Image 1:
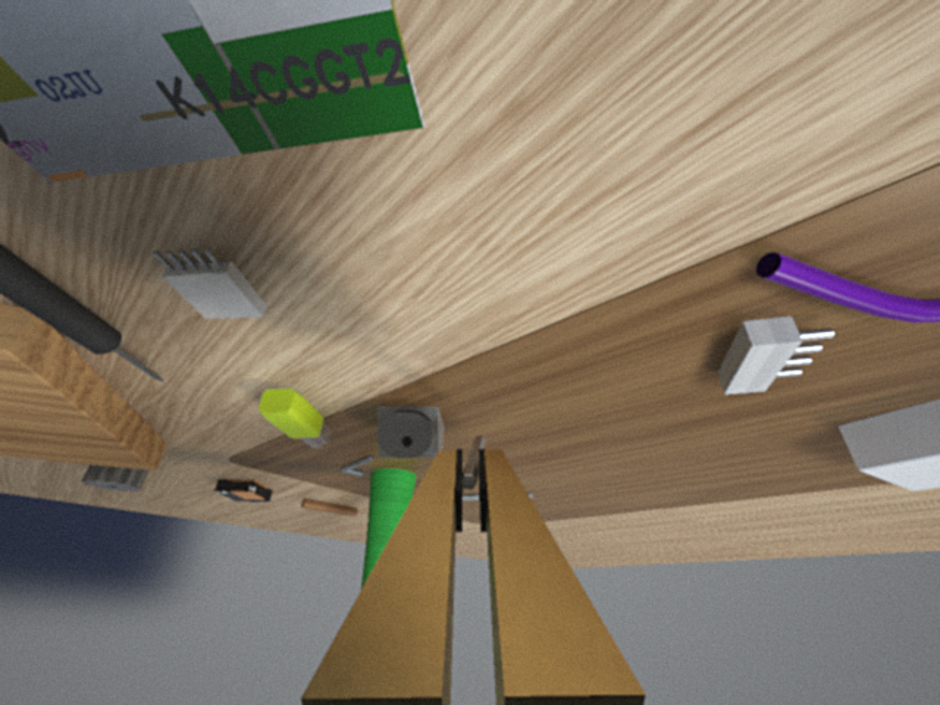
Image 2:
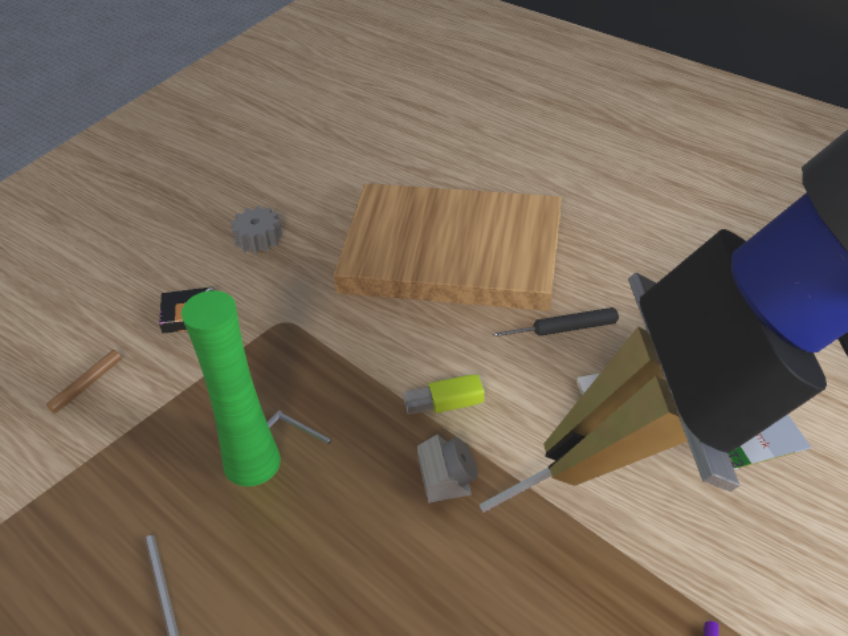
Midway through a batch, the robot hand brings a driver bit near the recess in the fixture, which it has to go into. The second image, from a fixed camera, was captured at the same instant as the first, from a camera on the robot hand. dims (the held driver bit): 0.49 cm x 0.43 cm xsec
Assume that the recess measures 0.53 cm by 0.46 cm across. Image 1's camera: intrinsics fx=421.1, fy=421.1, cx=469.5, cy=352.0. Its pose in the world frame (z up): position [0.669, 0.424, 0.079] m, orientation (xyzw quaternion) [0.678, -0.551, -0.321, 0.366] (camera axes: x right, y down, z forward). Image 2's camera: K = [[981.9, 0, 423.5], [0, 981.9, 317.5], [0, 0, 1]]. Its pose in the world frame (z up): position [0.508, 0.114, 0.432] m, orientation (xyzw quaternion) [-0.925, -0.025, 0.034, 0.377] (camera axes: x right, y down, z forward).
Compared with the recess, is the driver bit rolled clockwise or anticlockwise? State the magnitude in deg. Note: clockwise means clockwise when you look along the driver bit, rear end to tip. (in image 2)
Hard to tell from this view: probably between 15° clockwise and 17° anticlockwise. A closer look or another angle would help.

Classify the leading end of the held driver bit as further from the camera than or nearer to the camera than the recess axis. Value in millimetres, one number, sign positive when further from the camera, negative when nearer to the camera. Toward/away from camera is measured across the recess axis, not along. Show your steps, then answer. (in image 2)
Image 2: tip at (481, 508), recess at (463, 457)
Image 1: tip at (479, 440), recess at (406, 441)
Let g be the gap along the axis, d the offset away from image 2's camera, and s the offset downward in image 2
s ≈ 26.7 mm
In image 2 it looks -4.5 mm out along the axis: 0.95 g + 0.32 d - 0.01 s = -4.5
In image 1 it looks 20.5 mm across the axis (down is positive): -1.0 d + 0.09 s = 20.5
Solving: g = 1.6 mm, d = -18.1 mm
So: -18.1
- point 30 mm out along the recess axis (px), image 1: (388, 458)
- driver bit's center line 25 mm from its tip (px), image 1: (476, 453)
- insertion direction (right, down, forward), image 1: [0.08, 0.01, 1.00]
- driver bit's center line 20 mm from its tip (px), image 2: (515, 490)
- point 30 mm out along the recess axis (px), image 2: (512, 430)
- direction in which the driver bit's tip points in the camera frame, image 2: [-0.81, 0.51, 0.29]
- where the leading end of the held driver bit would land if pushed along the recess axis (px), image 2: (478, 509)
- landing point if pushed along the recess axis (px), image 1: (480, 439)
